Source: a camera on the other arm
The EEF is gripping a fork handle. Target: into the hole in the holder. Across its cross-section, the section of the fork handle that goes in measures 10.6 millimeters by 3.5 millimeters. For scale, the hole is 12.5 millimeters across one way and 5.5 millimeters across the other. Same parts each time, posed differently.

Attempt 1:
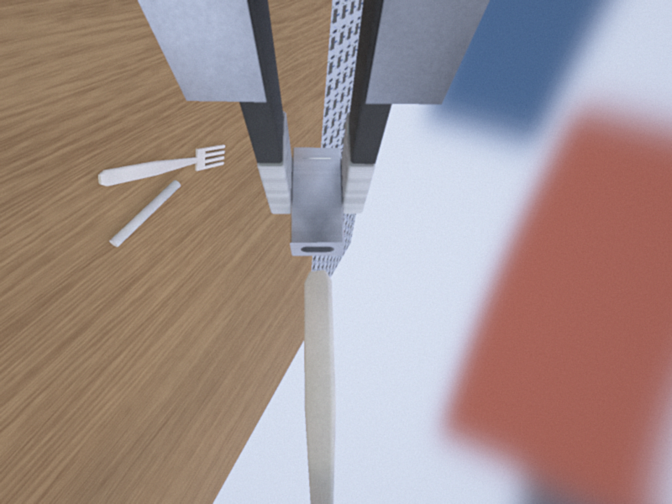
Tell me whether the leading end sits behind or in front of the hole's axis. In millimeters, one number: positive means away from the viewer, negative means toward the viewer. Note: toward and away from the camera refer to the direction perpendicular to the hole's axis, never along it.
0

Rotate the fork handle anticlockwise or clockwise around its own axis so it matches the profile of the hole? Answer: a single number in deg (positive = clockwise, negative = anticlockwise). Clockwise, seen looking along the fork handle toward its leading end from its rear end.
22

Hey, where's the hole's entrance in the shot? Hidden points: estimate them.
(317, 249)

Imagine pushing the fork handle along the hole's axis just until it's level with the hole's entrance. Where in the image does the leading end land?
(317, 249)

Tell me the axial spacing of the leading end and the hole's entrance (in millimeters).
9

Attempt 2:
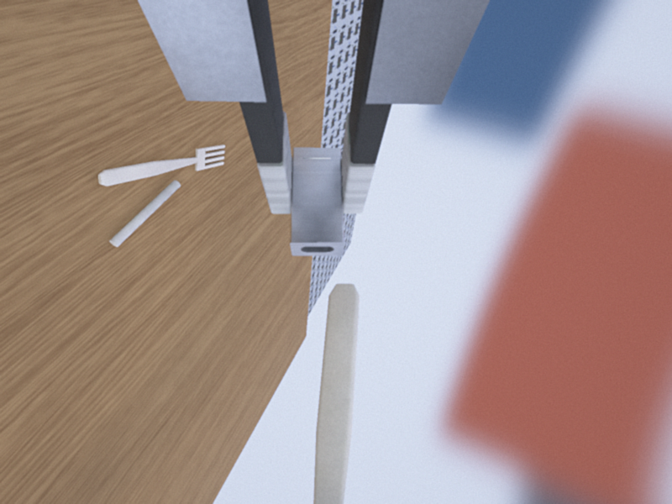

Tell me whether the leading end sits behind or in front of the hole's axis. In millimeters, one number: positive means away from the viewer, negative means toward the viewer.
-6

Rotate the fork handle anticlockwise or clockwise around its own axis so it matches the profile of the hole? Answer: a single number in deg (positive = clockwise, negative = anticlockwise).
18

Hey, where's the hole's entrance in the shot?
(317, 249)

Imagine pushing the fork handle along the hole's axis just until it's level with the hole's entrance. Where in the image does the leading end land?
(343, 242)

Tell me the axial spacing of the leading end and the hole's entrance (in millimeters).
16

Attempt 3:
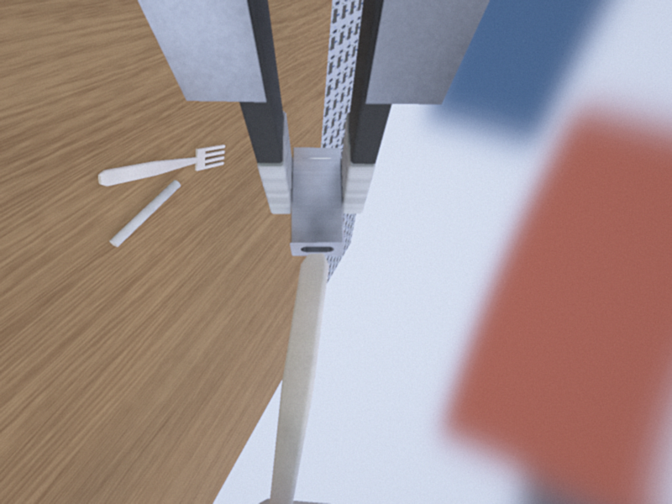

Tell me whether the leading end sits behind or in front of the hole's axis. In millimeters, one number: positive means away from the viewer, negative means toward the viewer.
-3

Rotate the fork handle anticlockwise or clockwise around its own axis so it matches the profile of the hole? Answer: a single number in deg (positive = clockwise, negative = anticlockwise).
21

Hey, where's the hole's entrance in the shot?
(317, 249)

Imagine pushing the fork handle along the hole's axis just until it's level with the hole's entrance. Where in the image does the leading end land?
(316, 246)

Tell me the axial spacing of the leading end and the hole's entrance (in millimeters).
3

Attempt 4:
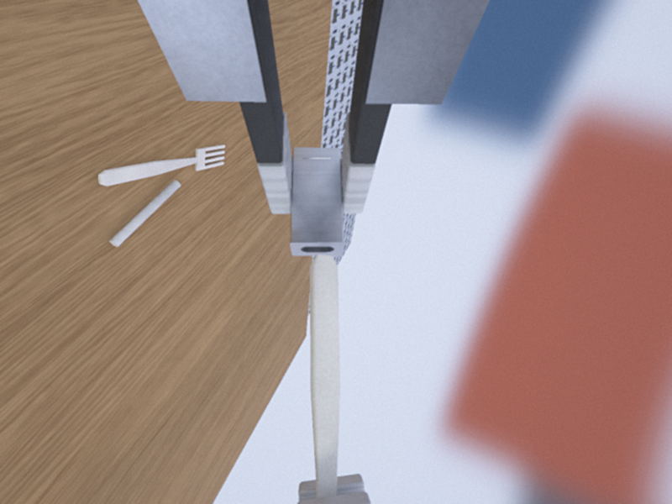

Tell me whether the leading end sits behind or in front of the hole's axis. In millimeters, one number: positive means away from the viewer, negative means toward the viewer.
-2

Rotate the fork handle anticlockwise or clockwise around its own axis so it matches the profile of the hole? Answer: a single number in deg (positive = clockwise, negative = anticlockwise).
-21

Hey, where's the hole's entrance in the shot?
(317, 249)

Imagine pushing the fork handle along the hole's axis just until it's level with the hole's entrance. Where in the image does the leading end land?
(323, 247)

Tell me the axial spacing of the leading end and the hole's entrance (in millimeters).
3

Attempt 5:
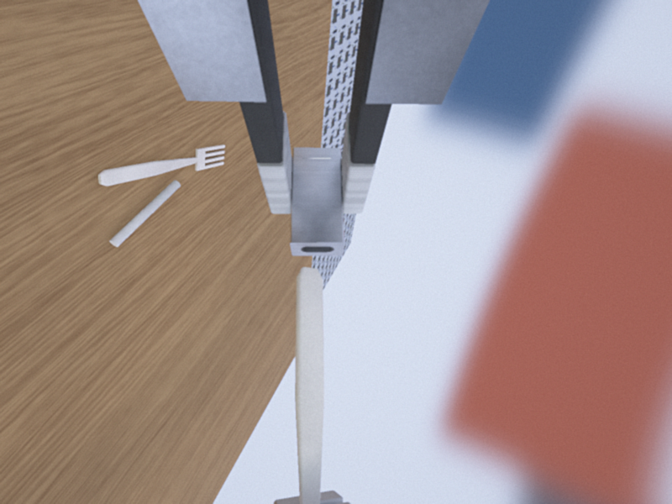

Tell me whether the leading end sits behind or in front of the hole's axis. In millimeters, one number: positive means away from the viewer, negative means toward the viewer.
4

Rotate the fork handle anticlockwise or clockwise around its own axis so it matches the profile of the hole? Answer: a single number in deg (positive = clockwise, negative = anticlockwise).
-27

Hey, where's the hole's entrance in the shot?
(317, 249)

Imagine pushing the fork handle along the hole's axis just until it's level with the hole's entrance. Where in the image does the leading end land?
(309, 253)

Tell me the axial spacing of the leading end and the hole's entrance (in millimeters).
6

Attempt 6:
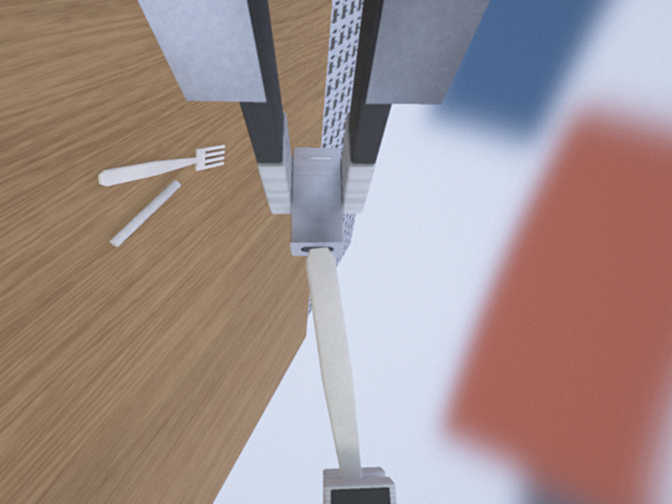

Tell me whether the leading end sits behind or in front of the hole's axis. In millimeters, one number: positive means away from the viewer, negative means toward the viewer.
-4

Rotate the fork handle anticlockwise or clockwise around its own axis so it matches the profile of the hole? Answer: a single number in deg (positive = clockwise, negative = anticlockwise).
0

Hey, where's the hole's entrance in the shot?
(317, 249)

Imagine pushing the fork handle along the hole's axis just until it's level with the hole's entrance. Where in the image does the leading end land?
(318, 244)

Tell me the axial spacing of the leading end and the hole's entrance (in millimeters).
2
